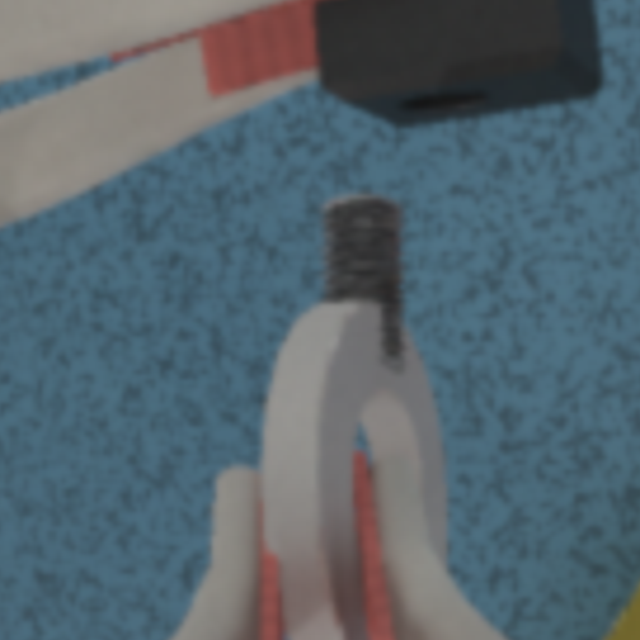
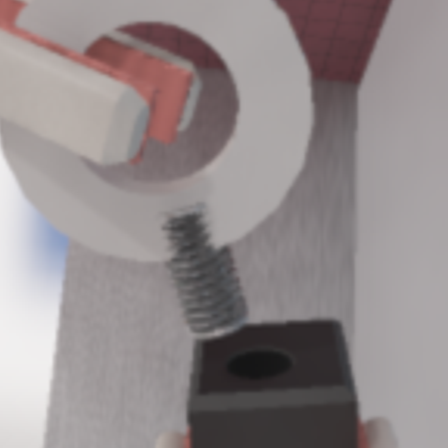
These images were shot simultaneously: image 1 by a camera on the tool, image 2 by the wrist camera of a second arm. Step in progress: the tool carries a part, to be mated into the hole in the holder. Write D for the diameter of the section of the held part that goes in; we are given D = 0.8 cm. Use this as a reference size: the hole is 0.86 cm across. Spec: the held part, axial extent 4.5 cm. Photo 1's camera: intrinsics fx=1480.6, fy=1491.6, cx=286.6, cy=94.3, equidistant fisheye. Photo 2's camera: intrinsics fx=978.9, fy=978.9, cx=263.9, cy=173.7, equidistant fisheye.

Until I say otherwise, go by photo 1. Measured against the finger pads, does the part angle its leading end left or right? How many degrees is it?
right, 4°
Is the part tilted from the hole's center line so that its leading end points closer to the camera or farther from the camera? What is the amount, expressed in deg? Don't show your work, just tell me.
farther, 11°
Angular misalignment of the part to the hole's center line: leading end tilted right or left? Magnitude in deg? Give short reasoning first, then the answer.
Leading end at (362, 206)
30 mm back along its center line: (365, 524)
If it were straight, that would be at (390, 523)
The difference has a component of 21.8 px left
At about 10.9 px/mm, that's 21.8 / 10.9 = 2.0 mm
Its tail end leans asin(2.0 / 30) = 4° that way, so its leading end points right
Answer: right, 4°
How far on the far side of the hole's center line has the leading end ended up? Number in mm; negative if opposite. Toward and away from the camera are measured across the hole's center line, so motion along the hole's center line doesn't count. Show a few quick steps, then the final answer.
Photo 1: leading end at (362, 206), hole at (444, 102)
Photo 2: leading end at (218, 323), hole at (259, 362)
Let g be the gap along the axis, d the offset away from photo 1's camera, and s the offset to the right in photo 1
s ≈ -8.8 mm
In photo 1 it looks 9.0 mm out along the axis: 0.98 g + 0.19 d + 0.01 s = 9.0
In photo 2 it looks -4.5 mm across the axis (right is positive): 0.95 d + 0.32 s = -4.5
Solving: g = 9.6 mm, d = -1.8 mm
Answer: -1.8
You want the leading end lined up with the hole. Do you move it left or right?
right
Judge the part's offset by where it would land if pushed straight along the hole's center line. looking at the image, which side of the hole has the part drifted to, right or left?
left
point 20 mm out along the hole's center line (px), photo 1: (465, 308)
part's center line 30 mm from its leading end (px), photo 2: (146, 84)
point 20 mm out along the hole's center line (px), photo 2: (249, 217)
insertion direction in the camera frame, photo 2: [0.06, 0.96, 0.27]
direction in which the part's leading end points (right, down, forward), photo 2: [0.26, 0.93, 0.28]
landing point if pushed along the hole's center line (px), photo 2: (225, 393)
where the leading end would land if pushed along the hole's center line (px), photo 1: (353, 107)
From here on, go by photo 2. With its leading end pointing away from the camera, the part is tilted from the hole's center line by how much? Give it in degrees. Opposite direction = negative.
0
